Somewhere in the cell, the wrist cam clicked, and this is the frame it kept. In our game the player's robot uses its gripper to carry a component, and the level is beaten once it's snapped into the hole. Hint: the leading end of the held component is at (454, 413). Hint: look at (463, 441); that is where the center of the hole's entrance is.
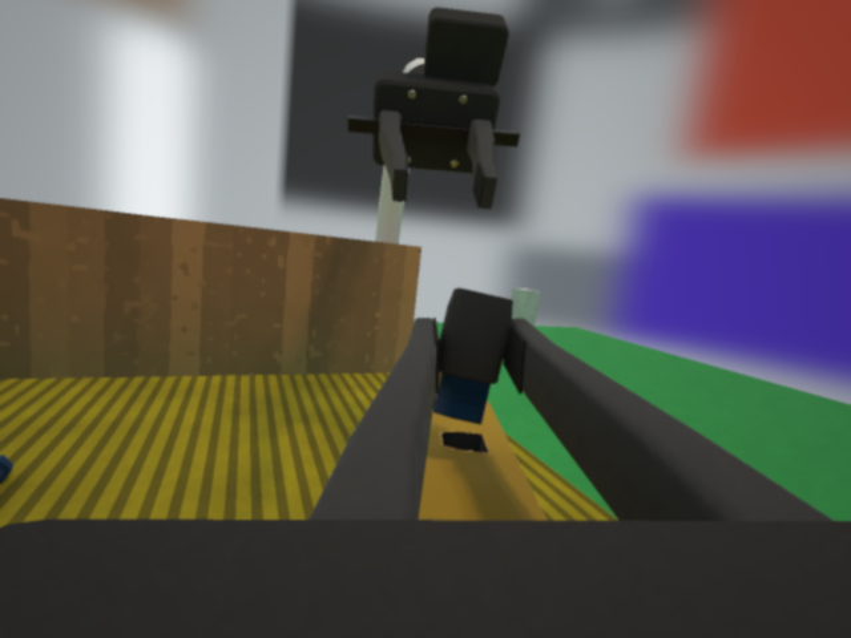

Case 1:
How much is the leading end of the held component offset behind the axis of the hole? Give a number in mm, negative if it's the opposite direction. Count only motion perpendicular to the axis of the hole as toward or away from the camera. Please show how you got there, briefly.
Leading end at (454, 413), hole at (463, 441)
Gap along the axis ≈ 13.1 mm
Pushed straight in, it lands at (450, 452)
Its miss has a component of 13.2 px toward the viewer
Scale that way ≈ 1.34 px/mm
Offset = 13.2 / 1.34 = 9.9 mm
=> -9.9
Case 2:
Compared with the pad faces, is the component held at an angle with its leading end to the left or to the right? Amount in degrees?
13 degrees left
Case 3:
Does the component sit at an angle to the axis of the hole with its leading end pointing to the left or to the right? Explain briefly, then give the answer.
Leading end at (454, 413)
30 mm back along its center line: (475, 322)
If it were straight, that would be at (466, 321)
The difference has a component of 9.4 px to the right
At about 3.21 px/mm, that's 9.4 / 3.21 = 2.9 mm
Its top leans asin(2.9 / 30) = 6° that way, so its leading end points to the left
=> left
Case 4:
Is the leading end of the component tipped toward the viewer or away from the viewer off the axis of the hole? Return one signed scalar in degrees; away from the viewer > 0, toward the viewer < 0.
-8
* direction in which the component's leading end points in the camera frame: [-0.22, 0.97, 0.01]
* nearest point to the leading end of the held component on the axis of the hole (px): (468, 405)
